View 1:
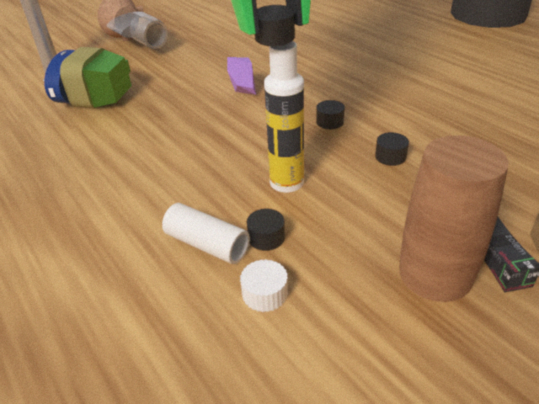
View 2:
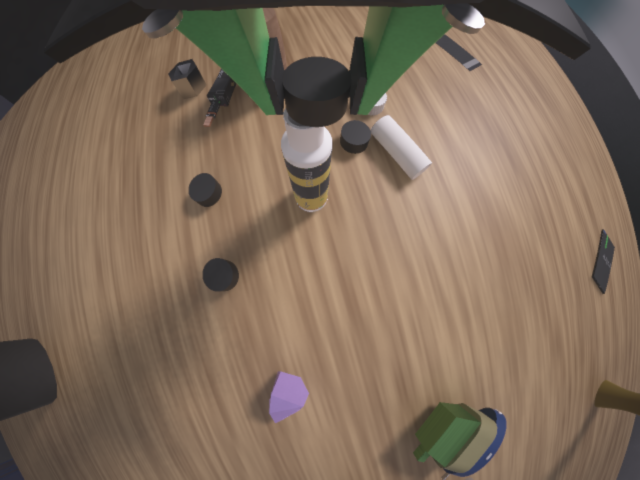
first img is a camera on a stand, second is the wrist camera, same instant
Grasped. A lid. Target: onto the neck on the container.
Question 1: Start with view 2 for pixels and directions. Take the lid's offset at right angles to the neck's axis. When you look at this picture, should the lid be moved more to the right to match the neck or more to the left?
left
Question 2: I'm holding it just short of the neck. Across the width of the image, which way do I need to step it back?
To the left.
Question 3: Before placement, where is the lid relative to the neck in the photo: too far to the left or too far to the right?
It's too far to the right.
